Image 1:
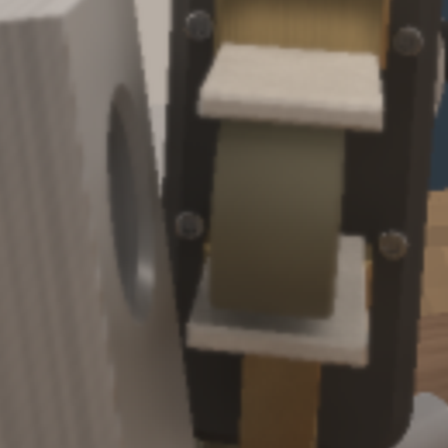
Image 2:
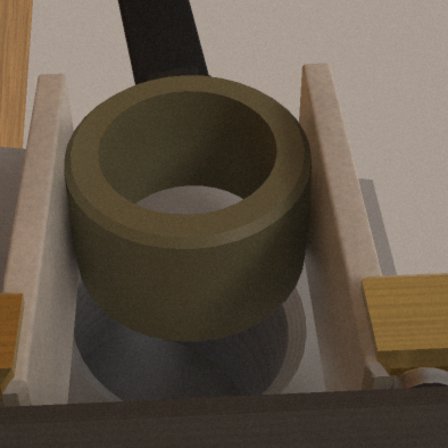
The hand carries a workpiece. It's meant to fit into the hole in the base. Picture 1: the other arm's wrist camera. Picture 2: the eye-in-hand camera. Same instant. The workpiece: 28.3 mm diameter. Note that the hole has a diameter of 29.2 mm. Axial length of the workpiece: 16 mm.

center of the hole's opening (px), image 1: (132, 202)
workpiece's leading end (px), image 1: (220, 201)
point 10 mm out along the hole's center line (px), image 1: (202, 196)
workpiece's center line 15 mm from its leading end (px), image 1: (329, 212)
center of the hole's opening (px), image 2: (183, 308)
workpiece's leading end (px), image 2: (191, 244)
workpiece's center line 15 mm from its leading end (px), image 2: (187, 156)
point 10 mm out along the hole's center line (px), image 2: (195, 259)
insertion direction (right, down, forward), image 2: [-0.16, 0.79, 0.59]
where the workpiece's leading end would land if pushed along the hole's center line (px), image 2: (176, 305)
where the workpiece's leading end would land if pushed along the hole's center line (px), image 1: (132, 209)
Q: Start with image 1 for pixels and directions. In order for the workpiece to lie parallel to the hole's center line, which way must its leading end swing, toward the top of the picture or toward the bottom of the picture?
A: down
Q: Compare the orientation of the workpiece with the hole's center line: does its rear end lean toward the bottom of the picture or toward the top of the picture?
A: down
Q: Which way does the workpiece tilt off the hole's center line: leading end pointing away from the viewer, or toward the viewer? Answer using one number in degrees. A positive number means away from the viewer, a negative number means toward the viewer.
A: -2
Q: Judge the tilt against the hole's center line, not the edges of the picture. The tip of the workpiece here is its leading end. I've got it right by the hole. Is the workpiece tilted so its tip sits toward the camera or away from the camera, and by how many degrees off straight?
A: Tip toward the camera, 2°
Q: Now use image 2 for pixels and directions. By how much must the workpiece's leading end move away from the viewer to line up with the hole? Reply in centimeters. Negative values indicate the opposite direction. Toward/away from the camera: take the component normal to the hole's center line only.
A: -0.02
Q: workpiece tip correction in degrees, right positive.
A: -10
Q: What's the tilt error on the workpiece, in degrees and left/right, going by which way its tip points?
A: 10° right
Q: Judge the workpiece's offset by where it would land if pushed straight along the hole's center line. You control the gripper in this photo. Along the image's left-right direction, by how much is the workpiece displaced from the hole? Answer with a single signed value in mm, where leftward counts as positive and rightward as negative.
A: +1.0 mm
